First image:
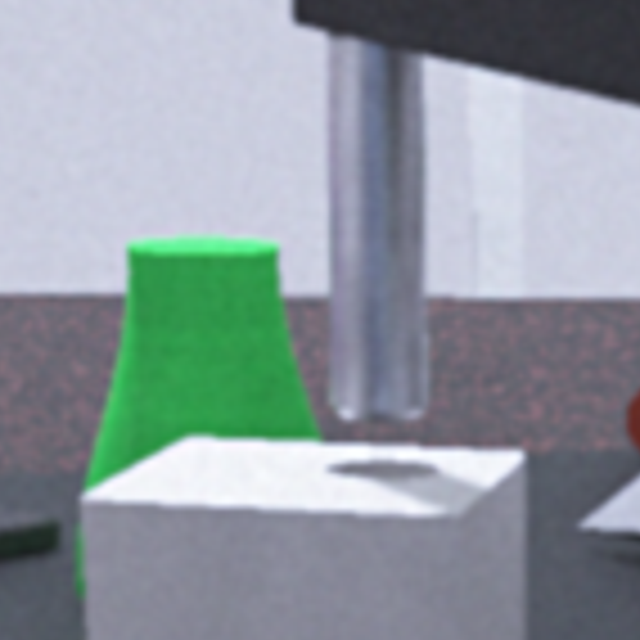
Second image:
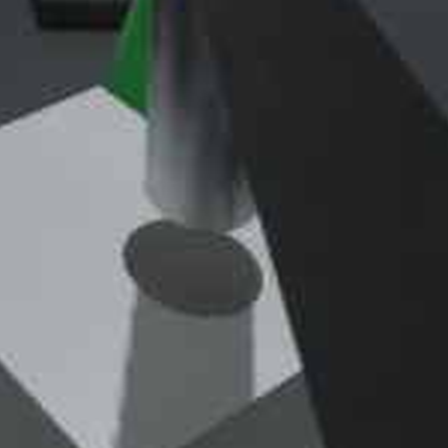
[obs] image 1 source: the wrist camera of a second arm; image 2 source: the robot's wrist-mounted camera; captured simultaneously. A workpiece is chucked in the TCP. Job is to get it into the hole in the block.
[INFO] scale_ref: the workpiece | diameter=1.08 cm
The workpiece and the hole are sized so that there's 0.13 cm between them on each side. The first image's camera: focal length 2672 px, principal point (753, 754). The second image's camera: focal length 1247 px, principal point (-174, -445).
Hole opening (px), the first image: (382, 468)
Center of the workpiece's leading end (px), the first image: (380, 414)
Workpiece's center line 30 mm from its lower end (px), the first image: (376, 144)
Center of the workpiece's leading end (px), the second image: (199, 203)
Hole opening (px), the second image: (191, 265)
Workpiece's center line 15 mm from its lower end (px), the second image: (206, 64)
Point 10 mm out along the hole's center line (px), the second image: (196, 174)
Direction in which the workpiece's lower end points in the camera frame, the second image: [0.00, 0.98, 0.18]
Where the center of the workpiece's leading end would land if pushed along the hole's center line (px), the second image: (196, 257)
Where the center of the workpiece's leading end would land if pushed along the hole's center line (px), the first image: (380, 466)
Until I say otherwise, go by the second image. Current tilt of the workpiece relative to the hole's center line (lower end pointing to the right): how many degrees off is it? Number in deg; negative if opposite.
0
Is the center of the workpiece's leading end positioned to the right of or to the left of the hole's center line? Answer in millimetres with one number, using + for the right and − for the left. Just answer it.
0.4
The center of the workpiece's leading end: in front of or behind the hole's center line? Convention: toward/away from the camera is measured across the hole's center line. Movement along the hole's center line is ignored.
Behind
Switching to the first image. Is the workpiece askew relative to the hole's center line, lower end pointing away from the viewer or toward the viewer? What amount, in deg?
0°
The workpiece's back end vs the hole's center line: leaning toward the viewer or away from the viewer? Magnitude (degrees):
0°
